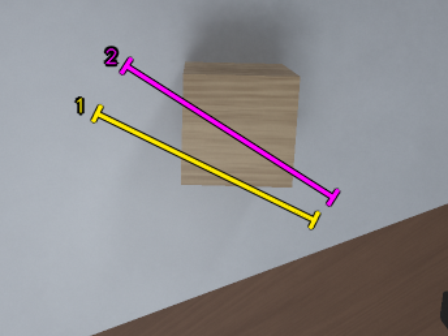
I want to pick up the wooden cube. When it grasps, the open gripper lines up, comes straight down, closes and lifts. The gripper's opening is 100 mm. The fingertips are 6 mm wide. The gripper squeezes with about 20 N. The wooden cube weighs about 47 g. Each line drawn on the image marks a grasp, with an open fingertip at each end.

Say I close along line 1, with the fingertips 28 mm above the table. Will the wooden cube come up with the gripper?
No.
